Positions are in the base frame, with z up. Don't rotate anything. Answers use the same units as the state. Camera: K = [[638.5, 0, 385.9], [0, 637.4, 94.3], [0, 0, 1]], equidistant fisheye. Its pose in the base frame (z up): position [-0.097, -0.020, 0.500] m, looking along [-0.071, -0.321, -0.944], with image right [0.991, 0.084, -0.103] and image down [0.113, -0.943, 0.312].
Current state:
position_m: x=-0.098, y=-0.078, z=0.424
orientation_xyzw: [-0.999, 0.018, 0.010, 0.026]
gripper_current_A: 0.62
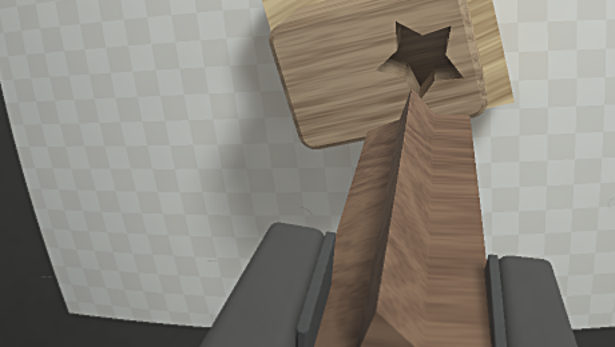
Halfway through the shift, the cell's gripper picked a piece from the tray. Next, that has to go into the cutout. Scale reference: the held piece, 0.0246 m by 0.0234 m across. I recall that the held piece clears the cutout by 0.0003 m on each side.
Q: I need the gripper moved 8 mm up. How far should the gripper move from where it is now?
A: x=0.000, y=0.000, z=0.008
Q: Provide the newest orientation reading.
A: [-0.999, 0.018, 0.010, 0.026]
